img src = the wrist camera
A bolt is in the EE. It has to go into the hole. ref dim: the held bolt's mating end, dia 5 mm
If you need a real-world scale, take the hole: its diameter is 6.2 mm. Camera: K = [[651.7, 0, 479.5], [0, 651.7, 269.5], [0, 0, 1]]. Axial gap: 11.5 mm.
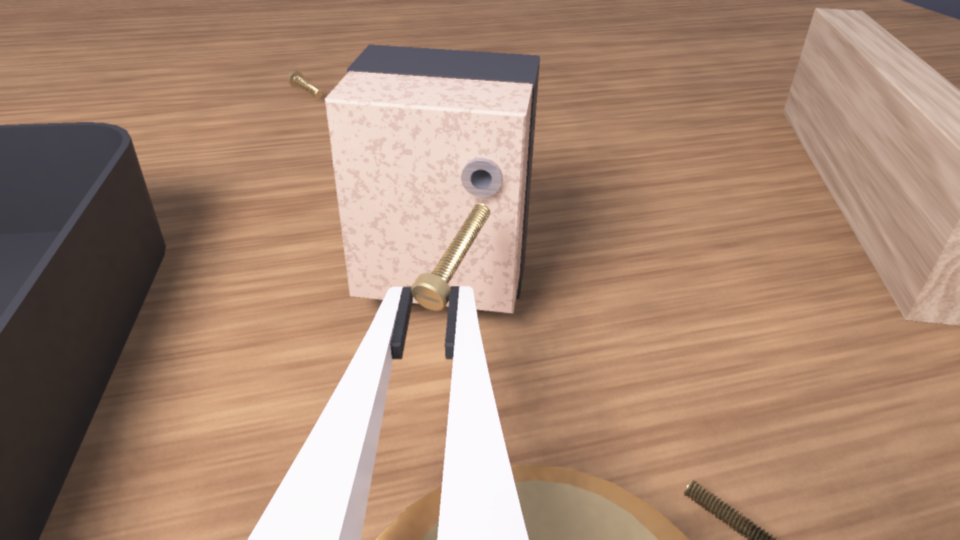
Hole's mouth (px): x=481, y=179
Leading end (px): x=482, y=209
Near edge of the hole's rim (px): x=483, y=169
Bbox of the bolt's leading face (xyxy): [474, 202, 490, 216]
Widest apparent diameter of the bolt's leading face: 18 px
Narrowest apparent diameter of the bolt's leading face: 12 px
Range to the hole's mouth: 18.5 cm
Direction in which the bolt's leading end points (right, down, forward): [0.40, -0.70, 0.60]
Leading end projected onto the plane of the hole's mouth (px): x=488, y=189

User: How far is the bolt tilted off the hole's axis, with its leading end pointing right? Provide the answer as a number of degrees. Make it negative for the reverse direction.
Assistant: 13

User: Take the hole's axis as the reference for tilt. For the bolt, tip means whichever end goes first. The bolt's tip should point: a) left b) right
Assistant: a

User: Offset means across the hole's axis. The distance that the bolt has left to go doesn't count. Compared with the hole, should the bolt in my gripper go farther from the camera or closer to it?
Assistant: It should go closer to the camera.

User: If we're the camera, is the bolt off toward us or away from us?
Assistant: away from us

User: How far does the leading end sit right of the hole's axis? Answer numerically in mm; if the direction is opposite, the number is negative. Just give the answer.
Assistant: 2.6

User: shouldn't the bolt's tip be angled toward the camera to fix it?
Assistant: no

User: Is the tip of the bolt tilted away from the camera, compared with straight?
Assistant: No

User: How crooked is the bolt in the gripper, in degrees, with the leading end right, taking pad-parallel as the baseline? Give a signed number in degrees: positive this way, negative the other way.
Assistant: 23
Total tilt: 20 deg
